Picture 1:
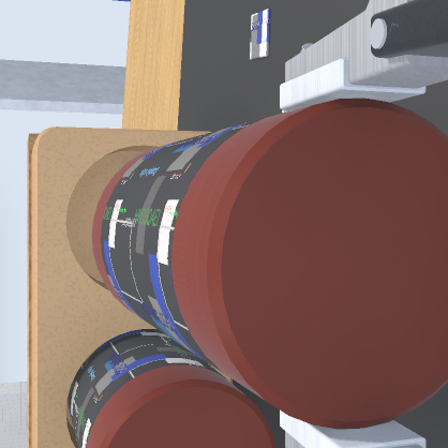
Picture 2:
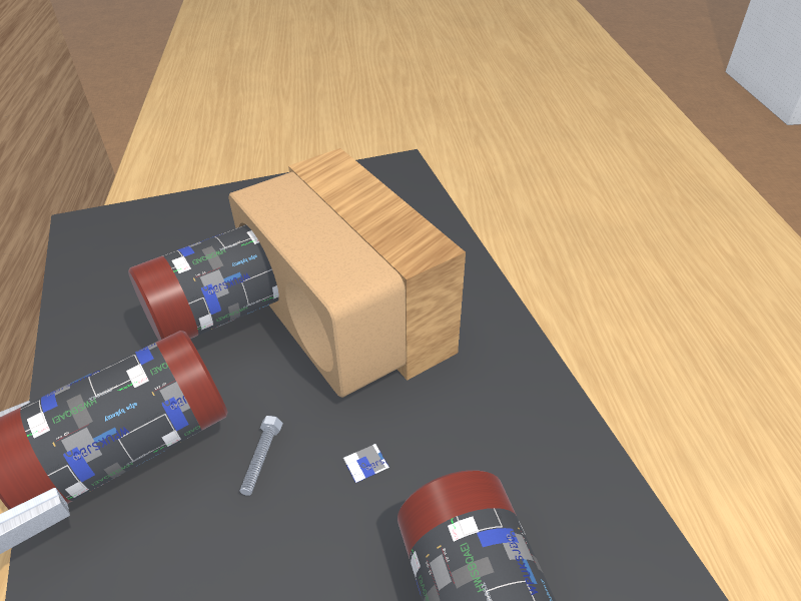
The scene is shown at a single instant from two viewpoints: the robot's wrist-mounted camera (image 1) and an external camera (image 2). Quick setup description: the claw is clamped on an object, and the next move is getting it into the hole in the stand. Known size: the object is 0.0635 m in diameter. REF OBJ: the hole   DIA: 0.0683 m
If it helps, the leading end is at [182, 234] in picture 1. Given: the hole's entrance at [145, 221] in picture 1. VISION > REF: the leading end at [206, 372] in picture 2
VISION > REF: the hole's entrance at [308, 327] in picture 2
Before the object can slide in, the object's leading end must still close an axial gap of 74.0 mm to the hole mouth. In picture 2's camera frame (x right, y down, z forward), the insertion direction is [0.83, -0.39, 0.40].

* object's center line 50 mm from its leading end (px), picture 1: [232, 242]
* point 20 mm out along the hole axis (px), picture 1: [153, 222]
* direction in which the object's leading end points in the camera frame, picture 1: [-0.39, 0.00, 0.92]
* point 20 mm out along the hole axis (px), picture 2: [282, 339]
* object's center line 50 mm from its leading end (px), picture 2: [131, 410]
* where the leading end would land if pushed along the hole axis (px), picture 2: [307, 326]
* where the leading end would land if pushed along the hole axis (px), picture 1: [146, 226]
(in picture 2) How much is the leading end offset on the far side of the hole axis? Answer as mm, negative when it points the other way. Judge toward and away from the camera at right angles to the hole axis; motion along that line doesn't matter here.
+2.1
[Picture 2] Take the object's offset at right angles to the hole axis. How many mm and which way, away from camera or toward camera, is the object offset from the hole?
2.1 mm away from the camera.
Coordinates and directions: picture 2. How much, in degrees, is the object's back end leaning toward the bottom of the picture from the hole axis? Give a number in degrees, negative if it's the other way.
+2.5
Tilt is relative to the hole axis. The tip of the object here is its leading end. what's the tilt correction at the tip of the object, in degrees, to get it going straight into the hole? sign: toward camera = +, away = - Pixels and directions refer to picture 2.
-2.7°
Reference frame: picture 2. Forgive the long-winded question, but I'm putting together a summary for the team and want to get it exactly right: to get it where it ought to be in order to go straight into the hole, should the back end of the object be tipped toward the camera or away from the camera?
Toward
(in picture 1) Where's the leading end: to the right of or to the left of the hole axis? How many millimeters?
right, 0.7 mm
